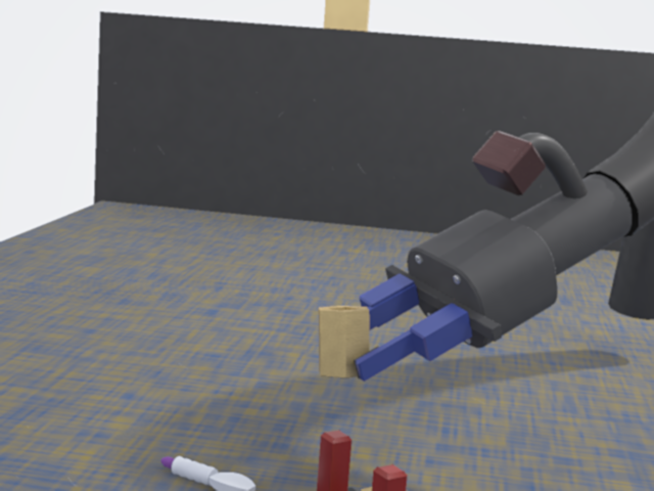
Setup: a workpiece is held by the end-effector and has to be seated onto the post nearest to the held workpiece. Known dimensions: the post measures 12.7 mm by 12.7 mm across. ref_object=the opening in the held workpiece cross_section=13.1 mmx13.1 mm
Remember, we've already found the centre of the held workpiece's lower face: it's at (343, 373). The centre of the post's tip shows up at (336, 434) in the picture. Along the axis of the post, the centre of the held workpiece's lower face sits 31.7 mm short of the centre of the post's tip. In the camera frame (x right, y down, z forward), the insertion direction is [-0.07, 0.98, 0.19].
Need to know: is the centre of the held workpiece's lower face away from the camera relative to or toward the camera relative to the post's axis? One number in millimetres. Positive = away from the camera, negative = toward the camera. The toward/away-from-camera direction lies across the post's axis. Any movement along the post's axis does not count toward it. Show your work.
Leading end at (343, 373), post at (336, 434)
Gap along the axis ≈ 31.7 mm
Pushed straight on, it lands at (339, 429)
Its miss has a component of 4.5 px away from the camera
Scale that way ≈ 0.68 px/mm
Offset = 4.5 / 0.68 = 6.6 mm
Answer: 6.6
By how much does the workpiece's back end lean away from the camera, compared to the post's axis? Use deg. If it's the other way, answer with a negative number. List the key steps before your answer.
If it were straight, the workpiece would be seen about 72° from end-on
It's seen about 80° from end-on
Its back end leans 80 - 72 = 8° away from the camera, so its leading end points toward the camera
Answer: 8
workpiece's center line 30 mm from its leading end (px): (343, 317)
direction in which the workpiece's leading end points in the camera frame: [0.01, 1.00, 0.05]
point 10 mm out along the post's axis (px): (338, 416)
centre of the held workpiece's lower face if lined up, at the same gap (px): (341, 377)
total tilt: 10 deg
